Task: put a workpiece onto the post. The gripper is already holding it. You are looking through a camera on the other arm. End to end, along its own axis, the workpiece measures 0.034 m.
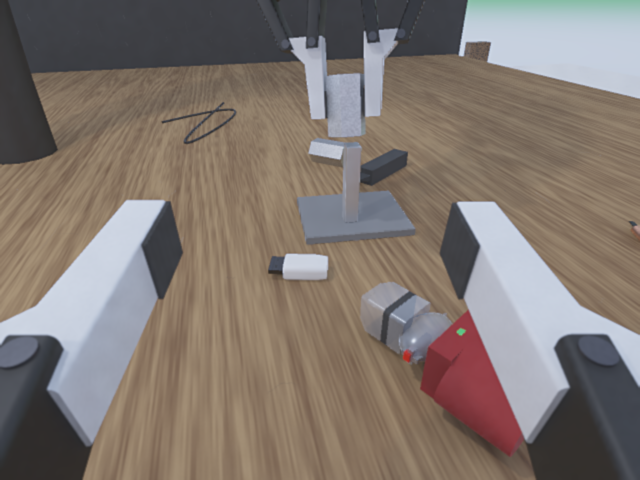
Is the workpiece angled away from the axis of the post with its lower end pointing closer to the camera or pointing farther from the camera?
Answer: Closer

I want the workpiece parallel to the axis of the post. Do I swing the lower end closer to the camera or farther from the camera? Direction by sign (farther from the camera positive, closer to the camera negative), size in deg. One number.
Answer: 12

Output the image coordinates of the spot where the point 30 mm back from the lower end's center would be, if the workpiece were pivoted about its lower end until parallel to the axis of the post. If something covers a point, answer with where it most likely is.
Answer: [348, 84]

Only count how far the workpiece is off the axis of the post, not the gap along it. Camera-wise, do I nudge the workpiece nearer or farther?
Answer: farther

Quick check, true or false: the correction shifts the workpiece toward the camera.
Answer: False

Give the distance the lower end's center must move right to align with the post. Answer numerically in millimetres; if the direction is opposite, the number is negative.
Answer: 3.6

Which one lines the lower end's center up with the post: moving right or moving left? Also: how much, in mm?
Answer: Right, 3.6 mm

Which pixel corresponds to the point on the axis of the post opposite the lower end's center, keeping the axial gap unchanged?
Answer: [352, 134]

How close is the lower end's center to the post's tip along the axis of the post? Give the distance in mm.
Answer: 6.4 mm

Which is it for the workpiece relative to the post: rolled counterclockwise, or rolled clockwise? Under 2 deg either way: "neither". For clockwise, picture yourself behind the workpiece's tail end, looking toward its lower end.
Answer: Clockwise

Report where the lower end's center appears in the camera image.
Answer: [347, 135]

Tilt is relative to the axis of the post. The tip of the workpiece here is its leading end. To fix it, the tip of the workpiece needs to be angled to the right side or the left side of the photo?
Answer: It needs to be angled to the left side.

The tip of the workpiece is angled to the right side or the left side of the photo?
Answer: It is angled to the right side.

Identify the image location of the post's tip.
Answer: [352, 144]

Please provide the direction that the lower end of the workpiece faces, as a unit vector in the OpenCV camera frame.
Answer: [0.06, 0.94, 0.33]

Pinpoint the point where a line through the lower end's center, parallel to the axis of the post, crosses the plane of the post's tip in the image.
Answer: [346, 145]

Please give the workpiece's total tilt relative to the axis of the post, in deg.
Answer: 13 deg
